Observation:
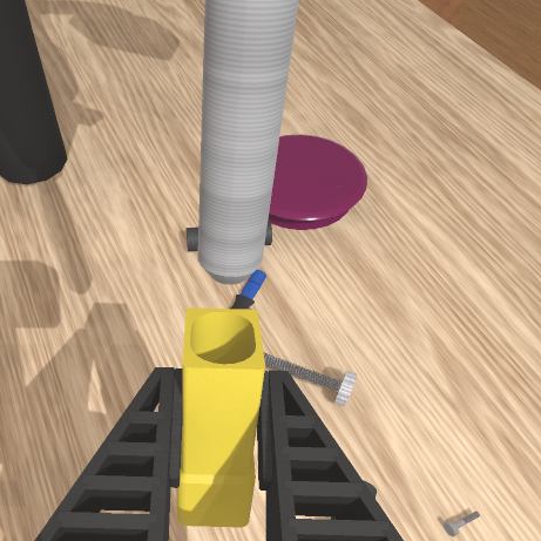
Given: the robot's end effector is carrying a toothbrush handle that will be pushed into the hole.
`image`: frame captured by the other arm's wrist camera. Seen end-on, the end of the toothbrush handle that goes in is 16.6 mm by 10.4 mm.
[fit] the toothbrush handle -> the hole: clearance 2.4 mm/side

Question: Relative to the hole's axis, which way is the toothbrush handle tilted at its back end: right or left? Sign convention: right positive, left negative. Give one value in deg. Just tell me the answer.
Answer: 1
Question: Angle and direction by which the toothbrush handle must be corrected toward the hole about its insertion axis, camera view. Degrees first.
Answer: 8° counterclockwise
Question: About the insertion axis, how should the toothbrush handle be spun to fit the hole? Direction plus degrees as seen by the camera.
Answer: CCW 8°
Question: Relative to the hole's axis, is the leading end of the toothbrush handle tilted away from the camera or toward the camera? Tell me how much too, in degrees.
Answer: away, 8°
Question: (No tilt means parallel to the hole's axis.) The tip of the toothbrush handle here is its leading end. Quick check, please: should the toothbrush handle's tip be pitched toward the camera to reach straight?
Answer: Yes
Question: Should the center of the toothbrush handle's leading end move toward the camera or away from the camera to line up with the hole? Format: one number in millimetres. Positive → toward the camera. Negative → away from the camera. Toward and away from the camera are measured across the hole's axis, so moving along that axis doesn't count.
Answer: -20
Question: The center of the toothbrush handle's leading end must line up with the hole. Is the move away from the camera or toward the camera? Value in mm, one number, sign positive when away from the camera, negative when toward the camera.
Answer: 20
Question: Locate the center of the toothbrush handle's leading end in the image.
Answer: [230, 267]
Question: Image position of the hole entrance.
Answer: [222, 336]
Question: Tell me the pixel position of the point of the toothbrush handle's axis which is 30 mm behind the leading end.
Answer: [247, 66]
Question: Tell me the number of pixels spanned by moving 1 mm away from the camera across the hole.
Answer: 2.4
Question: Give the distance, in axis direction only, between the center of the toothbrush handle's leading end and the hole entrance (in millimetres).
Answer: 28 mm
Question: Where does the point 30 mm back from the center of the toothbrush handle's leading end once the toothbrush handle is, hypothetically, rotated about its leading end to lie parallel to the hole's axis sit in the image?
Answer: [244, 59]
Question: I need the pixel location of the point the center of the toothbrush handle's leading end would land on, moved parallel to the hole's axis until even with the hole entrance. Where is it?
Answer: [221, 391]
